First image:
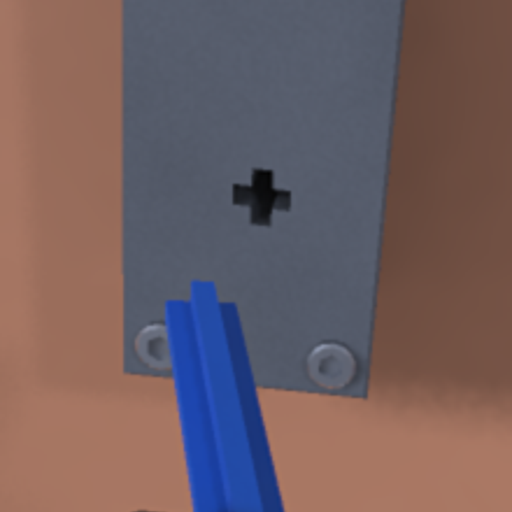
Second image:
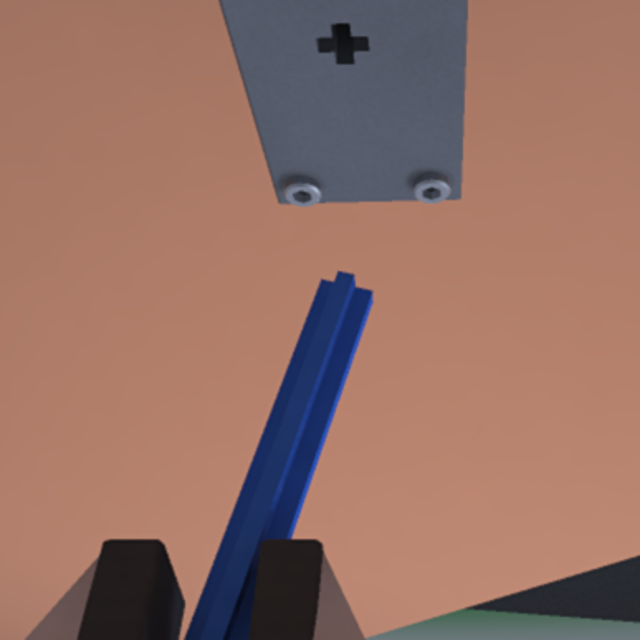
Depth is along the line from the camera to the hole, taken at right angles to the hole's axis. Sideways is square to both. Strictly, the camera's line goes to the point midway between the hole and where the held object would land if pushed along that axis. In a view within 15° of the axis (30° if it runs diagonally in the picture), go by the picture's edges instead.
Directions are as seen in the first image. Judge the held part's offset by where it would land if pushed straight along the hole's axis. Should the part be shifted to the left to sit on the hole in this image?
No
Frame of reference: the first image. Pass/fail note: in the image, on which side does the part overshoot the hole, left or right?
Left
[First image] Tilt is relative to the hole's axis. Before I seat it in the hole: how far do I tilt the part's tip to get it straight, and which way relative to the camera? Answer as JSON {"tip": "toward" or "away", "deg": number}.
{"tip": "away", "deg": 4}
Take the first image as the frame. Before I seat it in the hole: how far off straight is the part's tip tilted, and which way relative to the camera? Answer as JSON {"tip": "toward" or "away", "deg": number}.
{"tip": "toward", "deg": 4}
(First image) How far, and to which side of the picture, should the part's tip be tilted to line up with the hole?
17° to the right
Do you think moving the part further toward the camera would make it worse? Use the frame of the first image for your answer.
No
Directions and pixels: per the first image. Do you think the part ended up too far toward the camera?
No
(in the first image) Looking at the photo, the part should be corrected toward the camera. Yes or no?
Yes
